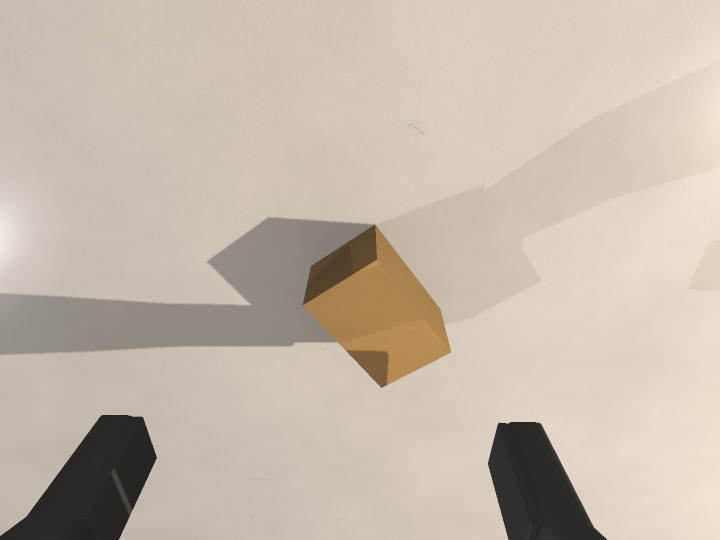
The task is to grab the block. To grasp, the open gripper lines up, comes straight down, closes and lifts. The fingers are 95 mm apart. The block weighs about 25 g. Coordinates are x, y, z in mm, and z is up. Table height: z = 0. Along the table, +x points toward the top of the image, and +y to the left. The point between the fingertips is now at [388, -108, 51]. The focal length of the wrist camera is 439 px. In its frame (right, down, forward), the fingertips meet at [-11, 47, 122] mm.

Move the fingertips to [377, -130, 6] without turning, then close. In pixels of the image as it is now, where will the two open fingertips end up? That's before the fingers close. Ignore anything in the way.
[265, 356] and [515, 360]

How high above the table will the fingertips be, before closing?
6 mm

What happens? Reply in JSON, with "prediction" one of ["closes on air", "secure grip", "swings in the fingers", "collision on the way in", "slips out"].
{"prediction": "slips out"}

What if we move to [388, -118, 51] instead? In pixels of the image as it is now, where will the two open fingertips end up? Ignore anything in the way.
[188, 437] and [530, 443]

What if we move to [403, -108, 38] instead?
[157, 362] and [489, 368]

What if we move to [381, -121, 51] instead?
[201, 454] and [533, 460]

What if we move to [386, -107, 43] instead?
[162, 417] and [481, 423]

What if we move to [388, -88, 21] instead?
[132, 361] and [412, 366]

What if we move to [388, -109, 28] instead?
[186, 376] and [479, 381]
